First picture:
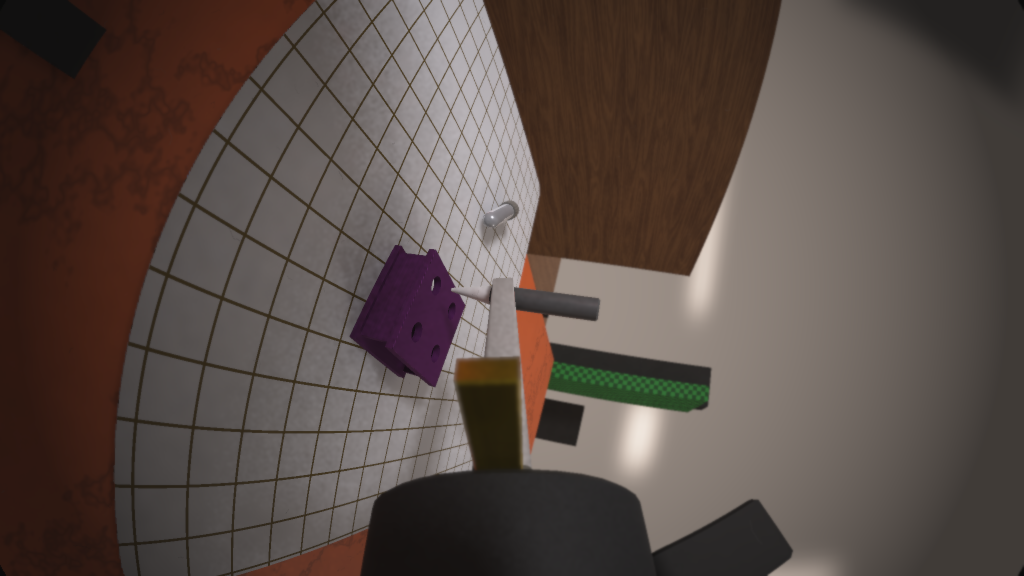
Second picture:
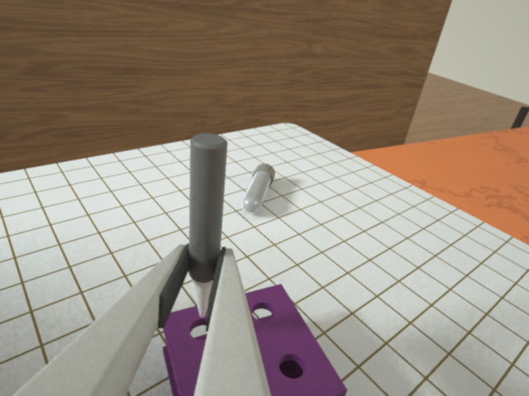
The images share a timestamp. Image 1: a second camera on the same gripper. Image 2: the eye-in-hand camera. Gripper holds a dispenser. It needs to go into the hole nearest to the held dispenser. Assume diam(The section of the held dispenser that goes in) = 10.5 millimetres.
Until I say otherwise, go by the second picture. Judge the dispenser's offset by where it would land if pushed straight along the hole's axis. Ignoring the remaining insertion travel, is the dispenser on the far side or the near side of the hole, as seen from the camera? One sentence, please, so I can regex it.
It is on the near side.
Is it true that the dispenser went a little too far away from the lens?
No
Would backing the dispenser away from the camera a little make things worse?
No
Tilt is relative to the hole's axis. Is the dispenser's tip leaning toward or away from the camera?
It's leaning toward the camera.
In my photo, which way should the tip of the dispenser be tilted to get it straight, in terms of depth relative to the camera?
Away from the camera
